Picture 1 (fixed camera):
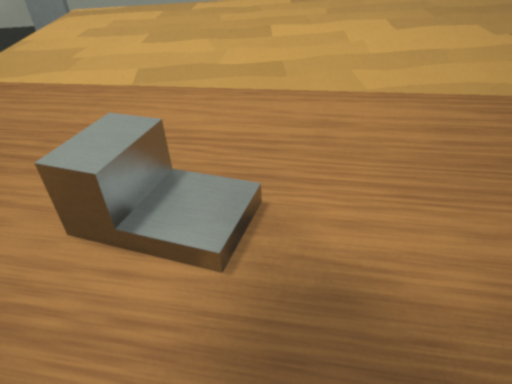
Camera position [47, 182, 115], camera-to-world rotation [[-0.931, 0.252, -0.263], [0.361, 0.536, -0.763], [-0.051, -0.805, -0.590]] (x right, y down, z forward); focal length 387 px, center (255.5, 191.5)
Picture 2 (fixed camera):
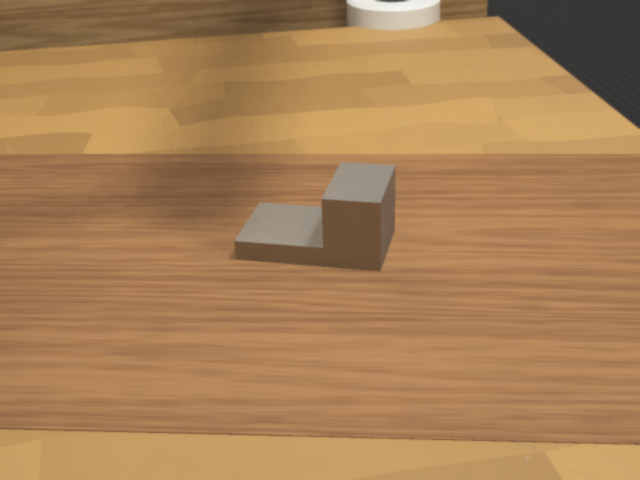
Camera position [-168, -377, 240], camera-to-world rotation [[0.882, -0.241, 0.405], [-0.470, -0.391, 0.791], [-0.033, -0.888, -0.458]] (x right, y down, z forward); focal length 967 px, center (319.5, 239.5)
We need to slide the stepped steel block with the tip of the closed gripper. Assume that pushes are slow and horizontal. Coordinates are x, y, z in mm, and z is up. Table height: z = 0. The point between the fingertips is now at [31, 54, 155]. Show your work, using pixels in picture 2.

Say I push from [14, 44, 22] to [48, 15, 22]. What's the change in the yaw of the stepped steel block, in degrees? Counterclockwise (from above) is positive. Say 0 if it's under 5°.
Center of mass: [337, 220]
Path: [263, 213] to [345, 219]
Looking along the push, its line passes 10 mm right of the center of mass.
Pushing on the right turns it counterclockwise.
Answer: 21
